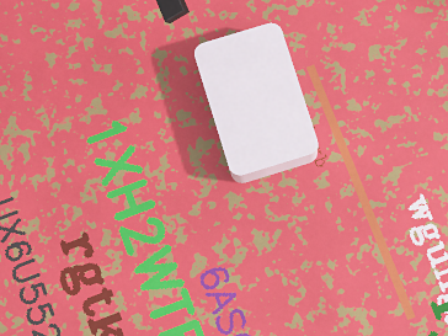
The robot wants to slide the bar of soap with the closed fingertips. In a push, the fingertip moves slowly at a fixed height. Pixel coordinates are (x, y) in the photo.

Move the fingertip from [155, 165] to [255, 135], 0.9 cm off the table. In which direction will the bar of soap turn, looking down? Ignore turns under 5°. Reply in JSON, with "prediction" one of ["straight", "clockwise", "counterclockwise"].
{"prediction": "counterclockwise"}
